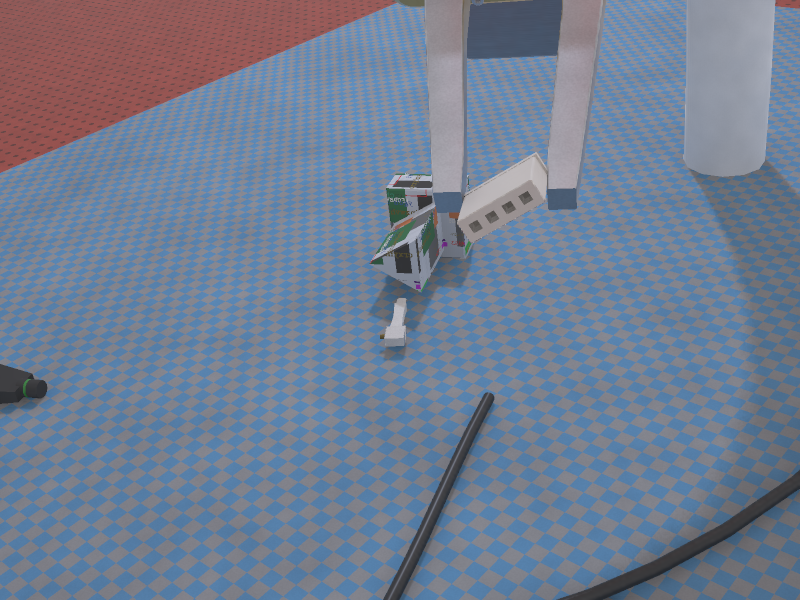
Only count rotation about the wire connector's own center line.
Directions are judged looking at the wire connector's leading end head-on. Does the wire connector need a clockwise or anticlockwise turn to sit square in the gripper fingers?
clockwise
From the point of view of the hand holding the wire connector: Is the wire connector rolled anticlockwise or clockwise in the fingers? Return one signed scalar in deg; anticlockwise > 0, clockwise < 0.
-30
